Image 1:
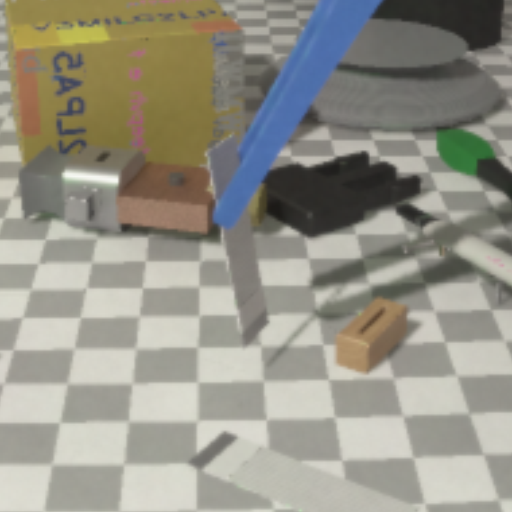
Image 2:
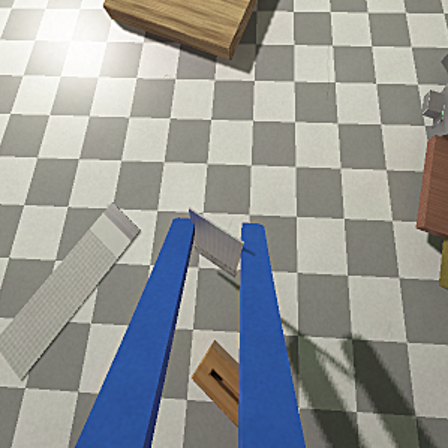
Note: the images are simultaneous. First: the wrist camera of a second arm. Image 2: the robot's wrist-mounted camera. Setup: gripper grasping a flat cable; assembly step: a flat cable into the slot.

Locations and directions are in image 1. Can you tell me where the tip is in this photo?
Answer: (256,335)
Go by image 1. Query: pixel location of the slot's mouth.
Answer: (373,319)
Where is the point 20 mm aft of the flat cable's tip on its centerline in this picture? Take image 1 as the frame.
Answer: (241,257)
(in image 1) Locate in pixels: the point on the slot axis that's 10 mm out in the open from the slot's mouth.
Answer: (375,283)
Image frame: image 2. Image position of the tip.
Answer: (215,263)
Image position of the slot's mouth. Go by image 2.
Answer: (232,394)
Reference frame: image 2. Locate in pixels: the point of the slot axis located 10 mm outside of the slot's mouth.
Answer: (229,405)
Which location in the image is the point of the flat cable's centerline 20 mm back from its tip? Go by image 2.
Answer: (215,250)
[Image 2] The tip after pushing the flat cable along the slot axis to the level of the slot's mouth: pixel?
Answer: (215,263)
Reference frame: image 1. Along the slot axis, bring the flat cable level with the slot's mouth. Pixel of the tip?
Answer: (256,336)
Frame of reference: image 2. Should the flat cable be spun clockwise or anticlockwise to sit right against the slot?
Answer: clockwise
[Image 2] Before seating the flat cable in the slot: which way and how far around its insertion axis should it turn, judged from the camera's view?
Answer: clockwise 8°
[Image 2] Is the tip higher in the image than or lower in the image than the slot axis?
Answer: Higher
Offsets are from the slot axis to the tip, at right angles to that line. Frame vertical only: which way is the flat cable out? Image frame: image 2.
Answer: Toward the top
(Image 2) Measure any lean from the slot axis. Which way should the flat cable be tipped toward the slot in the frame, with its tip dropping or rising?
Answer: rising
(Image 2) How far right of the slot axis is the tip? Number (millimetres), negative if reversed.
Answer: -5.6
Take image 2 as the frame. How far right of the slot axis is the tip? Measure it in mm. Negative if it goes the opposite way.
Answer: -5.6
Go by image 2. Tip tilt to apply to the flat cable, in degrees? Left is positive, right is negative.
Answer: -6°
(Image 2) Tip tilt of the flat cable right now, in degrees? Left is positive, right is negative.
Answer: +6°
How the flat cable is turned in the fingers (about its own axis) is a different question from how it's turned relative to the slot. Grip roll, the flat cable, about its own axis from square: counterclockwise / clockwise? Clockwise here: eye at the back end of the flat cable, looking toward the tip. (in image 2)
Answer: Clockwise
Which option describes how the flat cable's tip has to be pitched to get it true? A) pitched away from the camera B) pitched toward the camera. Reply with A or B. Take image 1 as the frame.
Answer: A
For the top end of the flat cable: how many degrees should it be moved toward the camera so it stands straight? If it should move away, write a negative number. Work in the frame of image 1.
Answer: +5°
